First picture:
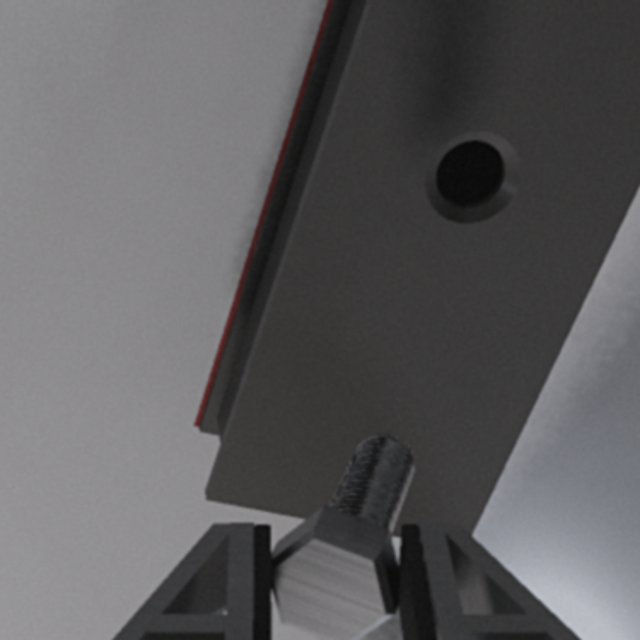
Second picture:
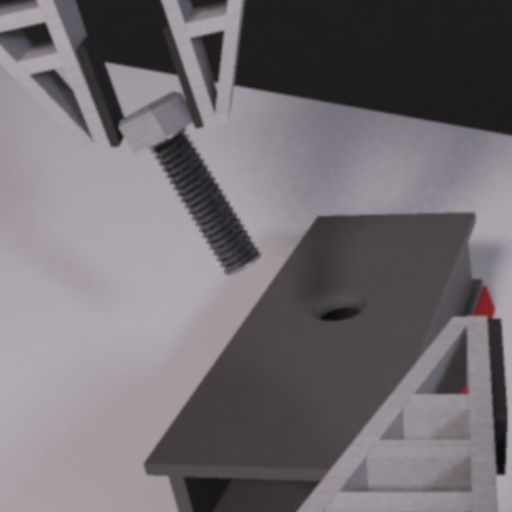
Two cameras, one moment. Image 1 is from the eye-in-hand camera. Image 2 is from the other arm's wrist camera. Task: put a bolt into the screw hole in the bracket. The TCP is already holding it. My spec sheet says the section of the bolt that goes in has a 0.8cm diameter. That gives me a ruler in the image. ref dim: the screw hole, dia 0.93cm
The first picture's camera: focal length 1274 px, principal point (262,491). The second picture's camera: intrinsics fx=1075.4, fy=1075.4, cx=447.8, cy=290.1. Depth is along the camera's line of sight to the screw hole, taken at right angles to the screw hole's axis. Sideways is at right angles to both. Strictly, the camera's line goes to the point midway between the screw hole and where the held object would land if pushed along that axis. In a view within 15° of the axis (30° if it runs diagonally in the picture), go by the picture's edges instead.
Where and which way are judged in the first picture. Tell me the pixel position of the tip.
(385,461)
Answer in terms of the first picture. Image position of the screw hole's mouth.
(472,178)
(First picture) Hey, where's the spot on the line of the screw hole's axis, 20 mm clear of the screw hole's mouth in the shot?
(510,241)
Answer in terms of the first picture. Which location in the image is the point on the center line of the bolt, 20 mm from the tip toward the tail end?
(354,532)
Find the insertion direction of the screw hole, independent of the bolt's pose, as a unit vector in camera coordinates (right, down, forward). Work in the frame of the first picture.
[-0.09, -0.57, 0.82]
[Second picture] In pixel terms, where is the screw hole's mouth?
(339,307)
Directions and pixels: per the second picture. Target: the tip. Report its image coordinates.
(243,264)
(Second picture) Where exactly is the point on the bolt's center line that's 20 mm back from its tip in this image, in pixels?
(187,172)
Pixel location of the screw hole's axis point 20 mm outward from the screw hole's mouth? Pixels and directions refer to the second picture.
(324,225)
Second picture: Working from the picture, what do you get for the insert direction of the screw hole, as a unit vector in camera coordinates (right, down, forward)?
[0.11, 0.88, 0.46]
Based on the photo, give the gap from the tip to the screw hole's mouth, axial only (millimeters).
25.7
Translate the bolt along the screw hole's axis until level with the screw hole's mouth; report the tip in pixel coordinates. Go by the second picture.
(269,379)
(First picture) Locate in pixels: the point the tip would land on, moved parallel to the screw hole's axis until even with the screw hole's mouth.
(354,361)
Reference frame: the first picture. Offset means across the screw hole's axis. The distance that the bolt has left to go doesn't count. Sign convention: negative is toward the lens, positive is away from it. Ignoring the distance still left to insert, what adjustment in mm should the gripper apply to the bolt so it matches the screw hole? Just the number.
-18.2
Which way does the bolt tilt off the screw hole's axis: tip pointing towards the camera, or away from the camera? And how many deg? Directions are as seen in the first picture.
17° away
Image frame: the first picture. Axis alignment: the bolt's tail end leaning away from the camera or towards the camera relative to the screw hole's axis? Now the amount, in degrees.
17° towards
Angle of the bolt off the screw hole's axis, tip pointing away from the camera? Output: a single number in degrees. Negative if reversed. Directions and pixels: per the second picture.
-12
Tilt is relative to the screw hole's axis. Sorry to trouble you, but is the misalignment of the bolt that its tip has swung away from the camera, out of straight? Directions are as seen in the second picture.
No
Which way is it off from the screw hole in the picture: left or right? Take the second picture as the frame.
Left
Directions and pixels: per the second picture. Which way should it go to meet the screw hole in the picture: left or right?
Right
